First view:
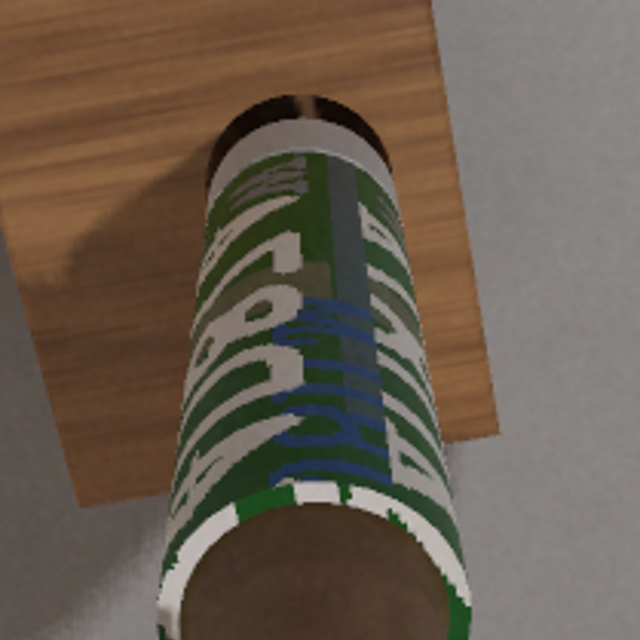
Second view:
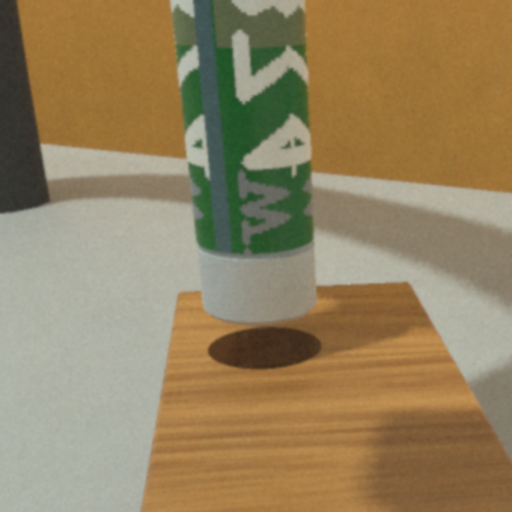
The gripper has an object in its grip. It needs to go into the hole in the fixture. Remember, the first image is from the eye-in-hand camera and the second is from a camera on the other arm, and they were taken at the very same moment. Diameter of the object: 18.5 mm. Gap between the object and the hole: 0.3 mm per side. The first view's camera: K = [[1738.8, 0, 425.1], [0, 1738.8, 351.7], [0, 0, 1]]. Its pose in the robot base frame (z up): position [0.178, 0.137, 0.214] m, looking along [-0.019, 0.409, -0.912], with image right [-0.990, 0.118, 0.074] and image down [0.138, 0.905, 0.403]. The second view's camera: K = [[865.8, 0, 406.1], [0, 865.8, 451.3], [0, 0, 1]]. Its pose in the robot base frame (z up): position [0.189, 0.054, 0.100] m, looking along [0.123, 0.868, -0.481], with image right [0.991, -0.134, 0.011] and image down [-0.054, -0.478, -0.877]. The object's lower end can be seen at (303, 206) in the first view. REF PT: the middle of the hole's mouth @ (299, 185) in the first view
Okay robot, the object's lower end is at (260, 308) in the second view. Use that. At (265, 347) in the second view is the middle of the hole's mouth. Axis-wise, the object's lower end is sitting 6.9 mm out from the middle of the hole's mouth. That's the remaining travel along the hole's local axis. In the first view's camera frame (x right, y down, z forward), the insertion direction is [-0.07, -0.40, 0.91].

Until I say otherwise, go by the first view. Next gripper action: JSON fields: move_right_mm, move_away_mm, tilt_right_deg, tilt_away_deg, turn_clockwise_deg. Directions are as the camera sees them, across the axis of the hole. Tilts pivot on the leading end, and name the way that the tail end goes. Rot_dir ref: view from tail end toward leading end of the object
{"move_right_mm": -0.3, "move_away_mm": 0.1, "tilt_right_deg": 0, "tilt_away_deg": 0, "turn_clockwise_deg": 0}
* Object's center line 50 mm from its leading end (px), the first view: (309, 432)
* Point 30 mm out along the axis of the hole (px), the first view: (302, 295)
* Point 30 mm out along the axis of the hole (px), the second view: (252, 162)
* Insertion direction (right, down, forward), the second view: [-0.01, 0.88, 0.48]
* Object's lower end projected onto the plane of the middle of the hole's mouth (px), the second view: (263, 347)
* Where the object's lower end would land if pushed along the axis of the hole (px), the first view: (302, 184)
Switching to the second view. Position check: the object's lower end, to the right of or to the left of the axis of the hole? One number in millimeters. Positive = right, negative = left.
0
